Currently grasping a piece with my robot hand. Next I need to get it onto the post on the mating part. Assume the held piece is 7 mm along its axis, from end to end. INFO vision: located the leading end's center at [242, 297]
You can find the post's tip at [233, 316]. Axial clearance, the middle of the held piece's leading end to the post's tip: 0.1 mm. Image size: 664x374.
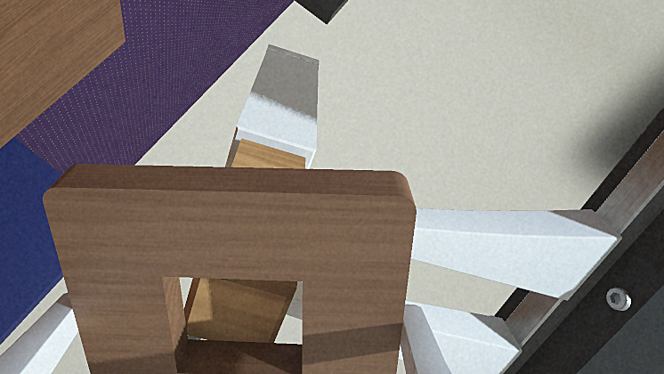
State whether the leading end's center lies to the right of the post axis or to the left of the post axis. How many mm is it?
right, 0.8 mm

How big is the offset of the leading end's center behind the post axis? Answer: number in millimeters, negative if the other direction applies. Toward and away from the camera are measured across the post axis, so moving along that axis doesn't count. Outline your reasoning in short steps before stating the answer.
Leading end at [242, 297], post at [233, 316]
Gap along the axis ≈ 0.1 mm
Pushed straight on, it lands at [242, 297]
Its miss has a component of 20.5 px toward the viewer
Scale that way ≈ 4.24 px/mm
Offset = 20.5 / 4.24 = 4.8 mm
Answer: -4.8

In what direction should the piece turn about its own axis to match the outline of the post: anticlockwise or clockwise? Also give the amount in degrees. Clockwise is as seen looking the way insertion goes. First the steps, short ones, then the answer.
Across its leading end, its midline runs from [95, 292] to [394, 303]
Matched to the post, that would run from [93, 256] to [384, 336]
So it's rolled about 18° anticlockwise
Answer: clockwise, 18°
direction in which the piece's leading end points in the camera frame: [0.06, -0.42, 0.91]
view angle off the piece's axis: 46°
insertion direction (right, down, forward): [0.06, -0.42, 0.91]
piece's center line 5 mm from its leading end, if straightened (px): [237, 320]
